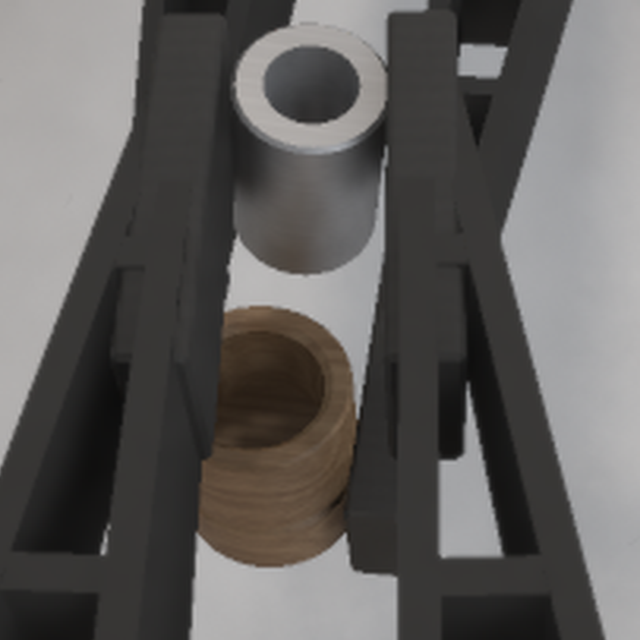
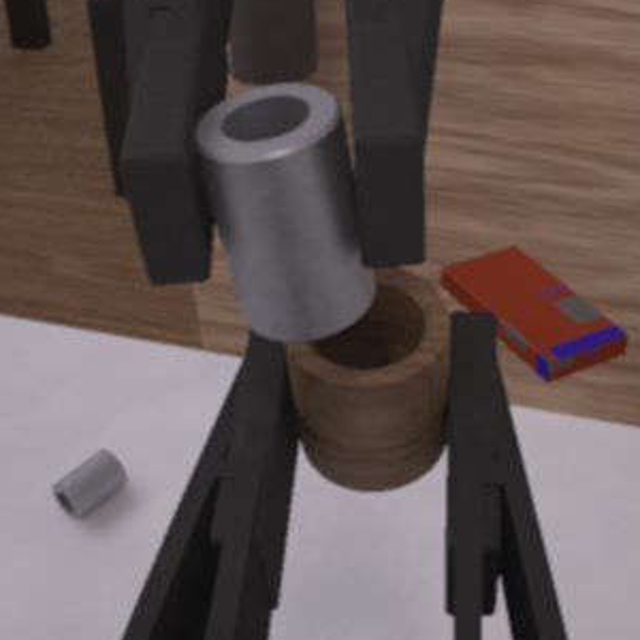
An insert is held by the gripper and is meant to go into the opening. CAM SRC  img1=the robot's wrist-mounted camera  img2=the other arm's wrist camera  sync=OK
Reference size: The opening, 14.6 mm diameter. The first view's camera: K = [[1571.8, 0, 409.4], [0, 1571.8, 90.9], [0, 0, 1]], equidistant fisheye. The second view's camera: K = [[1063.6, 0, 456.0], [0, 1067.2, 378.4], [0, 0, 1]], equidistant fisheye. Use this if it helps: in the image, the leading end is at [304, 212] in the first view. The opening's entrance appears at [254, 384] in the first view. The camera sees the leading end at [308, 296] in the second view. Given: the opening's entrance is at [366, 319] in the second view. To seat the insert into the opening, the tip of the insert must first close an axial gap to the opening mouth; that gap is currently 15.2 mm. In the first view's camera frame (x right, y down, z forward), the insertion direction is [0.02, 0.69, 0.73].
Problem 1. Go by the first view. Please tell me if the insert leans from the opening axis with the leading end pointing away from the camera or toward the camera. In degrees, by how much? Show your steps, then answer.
Leading end at [304, 212]
20 mm back along its center line: [311, 94]
If it were straight, that would be at [289, 72]
The difference has a component of 22.5 px toward the camera
At about 8.05 px/mm, that's 22.5 / 8.05 = 2.8 mm
Its tail end leans asin(2.8 / 20) = 8° that way, so its leading end points away from the camera
So: Away, 8°

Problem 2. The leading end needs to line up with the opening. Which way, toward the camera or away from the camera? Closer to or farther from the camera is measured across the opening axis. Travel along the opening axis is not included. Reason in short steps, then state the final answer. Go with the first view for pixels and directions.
The first view: leading end at [304, 212], opening at [254, 384]
The second view: leading end at [308, 296], opening at [366, 319]
Let g be the gap along the axis, d the offset away from the first view's camera, and s the offset to the right in the first view
s ≈ 7.5 mm
In the first view it looks 15.9 mm out along the axis: 0.55 g + 0.83 d - 0.03 s = 15.9
In the second view it looks 2.9 mm out along the axis: 0.69 g - 0.72 d - 0.12 s = 2.9
Solving: g = 15.2 mm, d = 9.3 mm
So: Toward

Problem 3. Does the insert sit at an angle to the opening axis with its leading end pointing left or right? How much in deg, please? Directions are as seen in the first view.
Left, 5°
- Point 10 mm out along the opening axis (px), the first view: [244, 329]
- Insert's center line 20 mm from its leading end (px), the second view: [268, 132]
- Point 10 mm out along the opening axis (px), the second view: [361, 260]
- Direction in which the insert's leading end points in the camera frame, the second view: [0.10, 0.72, 0.68]
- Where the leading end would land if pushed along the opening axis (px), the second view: [320, 389]
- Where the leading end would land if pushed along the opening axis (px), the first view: [314, 302]
